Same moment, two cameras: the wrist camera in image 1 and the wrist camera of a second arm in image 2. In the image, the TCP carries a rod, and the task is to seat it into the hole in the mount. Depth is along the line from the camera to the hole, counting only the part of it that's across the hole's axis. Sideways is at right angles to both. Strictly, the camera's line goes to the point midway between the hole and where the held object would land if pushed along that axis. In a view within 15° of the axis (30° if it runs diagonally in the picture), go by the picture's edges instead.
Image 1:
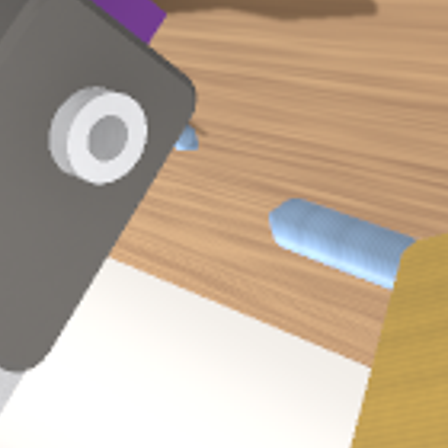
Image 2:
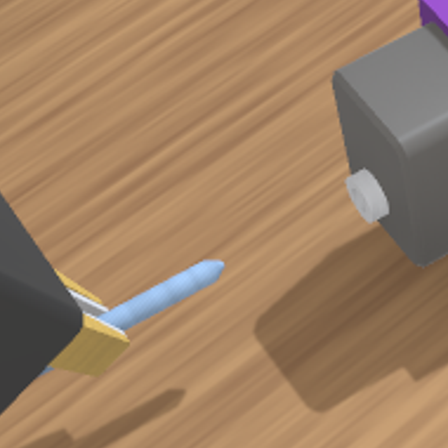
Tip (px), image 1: (273, 215)
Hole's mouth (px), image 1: (108, 138)
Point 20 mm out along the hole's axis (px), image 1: (215, 176)
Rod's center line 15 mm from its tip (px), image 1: (381, 255)
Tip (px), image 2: (223, 263)
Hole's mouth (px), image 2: (359, 200)
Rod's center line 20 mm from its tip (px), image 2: (129, 313)
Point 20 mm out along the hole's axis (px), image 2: (270, 247)
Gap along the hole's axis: 30 mm
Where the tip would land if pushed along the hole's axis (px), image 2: (356, 193)
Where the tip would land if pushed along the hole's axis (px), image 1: (105, 153)

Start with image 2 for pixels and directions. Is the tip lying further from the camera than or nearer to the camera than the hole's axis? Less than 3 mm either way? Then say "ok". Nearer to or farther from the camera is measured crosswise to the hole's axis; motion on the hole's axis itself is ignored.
ok

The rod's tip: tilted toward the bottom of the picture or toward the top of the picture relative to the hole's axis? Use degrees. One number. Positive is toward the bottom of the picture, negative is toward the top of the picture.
0
